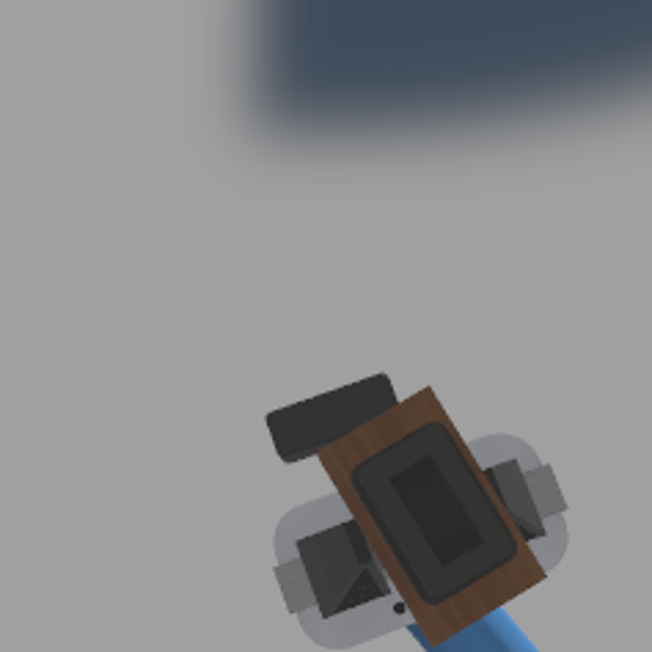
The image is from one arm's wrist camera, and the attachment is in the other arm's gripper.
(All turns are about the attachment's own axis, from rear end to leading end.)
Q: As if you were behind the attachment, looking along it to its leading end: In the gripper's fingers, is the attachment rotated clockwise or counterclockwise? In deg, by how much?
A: clockwise, 10 degrees

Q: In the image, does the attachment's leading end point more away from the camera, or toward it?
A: toward

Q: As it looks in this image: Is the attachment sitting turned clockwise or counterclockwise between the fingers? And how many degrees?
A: counterclockwise, 10 degrees
